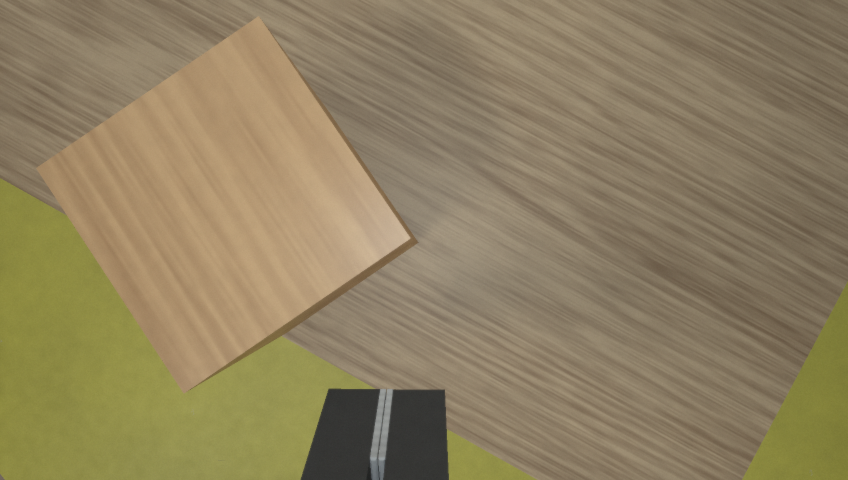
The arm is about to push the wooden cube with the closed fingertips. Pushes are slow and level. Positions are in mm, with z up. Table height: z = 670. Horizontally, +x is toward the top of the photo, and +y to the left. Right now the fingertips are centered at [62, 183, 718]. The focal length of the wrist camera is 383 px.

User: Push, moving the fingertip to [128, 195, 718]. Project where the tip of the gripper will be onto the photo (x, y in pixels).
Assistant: [341, 154]

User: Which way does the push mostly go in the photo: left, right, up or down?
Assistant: up

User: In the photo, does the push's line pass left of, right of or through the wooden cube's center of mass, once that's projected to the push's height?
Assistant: Right of it

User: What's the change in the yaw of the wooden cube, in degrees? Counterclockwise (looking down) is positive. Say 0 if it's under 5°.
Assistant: 43

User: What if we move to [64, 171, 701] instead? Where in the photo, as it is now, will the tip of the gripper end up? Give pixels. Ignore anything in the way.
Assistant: [437, 386]
